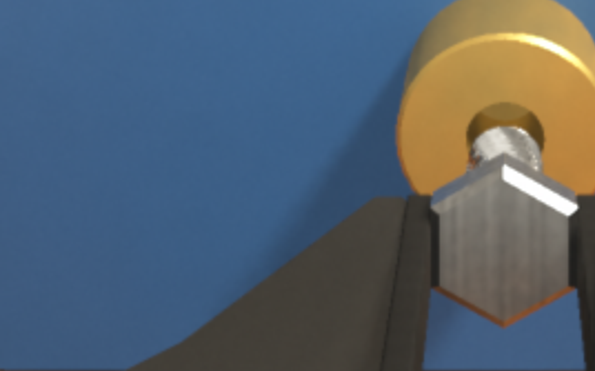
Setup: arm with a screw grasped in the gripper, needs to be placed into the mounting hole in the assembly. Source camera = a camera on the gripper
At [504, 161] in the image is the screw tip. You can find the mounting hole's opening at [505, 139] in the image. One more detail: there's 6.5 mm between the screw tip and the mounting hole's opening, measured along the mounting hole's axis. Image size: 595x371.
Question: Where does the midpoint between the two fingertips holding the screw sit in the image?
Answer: [503, 225]
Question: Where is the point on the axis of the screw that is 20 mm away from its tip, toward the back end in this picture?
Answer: [504, 233]
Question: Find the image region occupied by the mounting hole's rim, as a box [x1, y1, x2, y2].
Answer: [465, 102, 544, 175]
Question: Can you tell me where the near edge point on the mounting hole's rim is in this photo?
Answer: [505, 102]
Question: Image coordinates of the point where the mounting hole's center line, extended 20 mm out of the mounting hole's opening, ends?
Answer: [505, 240]
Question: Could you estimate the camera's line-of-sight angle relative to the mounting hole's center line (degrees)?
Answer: 21 degrees
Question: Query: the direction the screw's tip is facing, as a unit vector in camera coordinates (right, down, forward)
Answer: [0.00, -0.18, 0.98]
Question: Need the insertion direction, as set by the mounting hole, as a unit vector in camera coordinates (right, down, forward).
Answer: [0.00, -0.32, 0.95]
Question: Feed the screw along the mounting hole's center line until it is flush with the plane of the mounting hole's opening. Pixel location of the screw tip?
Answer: [504, 132]
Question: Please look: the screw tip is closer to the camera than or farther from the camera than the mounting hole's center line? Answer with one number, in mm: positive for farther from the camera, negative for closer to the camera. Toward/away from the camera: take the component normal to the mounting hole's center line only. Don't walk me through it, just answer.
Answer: -0.7
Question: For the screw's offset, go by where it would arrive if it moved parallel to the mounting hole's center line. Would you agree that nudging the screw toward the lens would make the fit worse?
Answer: Yes
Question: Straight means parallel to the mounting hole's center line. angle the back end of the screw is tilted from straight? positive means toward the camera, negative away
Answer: +8°
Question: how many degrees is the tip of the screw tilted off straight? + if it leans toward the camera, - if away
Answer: -8°
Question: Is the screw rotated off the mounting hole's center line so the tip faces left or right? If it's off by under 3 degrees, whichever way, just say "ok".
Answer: ok
